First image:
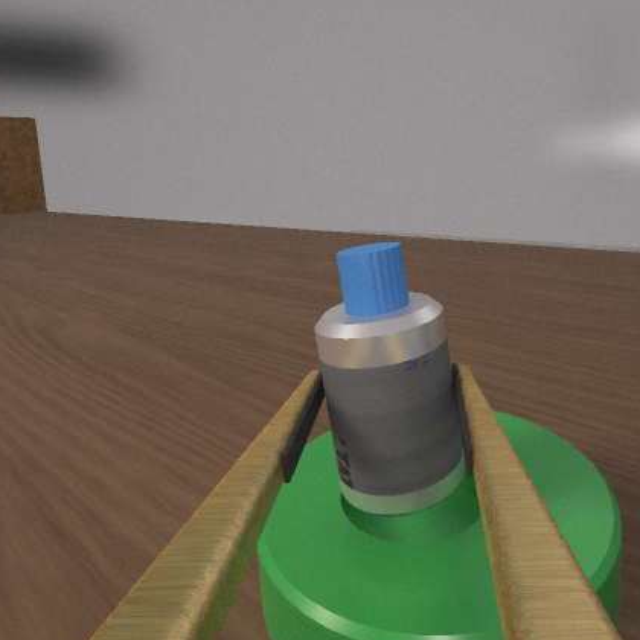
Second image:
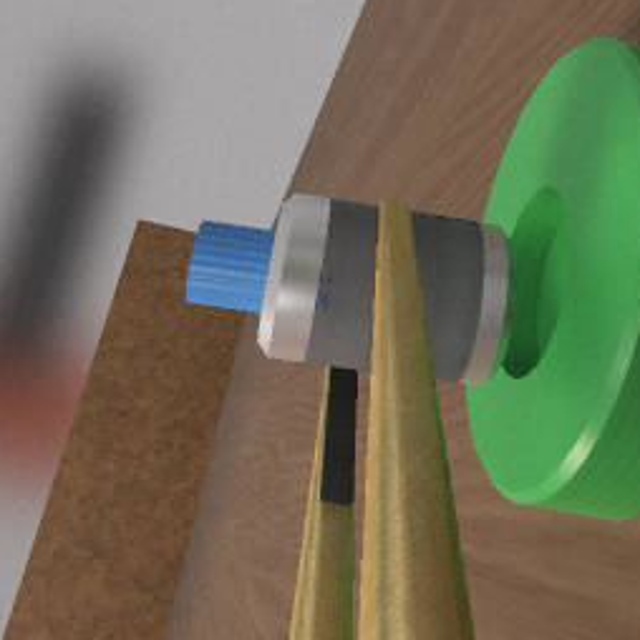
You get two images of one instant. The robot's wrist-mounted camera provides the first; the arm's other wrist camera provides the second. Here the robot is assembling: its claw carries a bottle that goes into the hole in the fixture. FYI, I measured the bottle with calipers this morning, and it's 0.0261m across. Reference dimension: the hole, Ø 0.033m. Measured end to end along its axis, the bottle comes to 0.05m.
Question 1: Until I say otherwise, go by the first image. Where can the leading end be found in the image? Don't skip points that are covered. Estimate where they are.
(404, 481)

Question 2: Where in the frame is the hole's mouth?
(415, 488)

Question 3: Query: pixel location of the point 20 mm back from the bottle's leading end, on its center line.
(390, 390)

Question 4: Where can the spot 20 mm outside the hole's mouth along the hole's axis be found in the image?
(411, 403)

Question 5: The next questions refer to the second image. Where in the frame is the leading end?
(498, 304)

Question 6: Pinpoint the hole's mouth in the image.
(529, 279)

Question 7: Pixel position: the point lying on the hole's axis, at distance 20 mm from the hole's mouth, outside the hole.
(419, 254)

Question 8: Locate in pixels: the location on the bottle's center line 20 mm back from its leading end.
(379, 287)

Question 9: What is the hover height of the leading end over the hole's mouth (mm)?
5.9 mm

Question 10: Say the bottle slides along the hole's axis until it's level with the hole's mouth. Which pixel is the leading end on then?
(531, 312)

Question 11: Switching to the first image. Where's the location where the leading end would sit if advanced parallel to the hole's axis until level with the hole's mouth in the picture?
(405, 507)

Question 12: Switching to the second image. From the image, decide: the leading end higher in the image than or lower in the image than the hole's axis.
lower

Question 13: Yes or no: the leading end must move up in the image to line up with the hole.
yes

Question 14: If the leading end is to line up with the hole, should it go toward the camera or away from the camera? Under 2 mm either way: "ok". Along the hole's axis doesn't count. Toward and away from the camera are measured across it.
away

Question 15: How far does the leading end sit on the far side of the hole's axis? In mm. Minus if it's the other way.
-3.5

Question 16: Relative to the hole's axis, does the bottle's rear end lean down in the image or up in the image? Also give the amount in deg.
down, 4 deg

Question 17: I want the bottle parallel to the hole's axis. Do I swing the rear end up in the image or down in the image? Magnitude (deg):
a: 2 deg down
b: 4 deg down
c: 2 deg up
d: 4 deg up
d

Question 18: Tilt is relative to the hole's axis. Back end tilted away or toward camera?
away

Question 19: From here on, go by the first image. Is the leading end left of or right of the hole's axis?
left

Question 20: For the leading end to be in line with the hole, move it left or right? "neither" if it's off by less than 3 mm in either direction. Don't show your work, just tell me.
neither
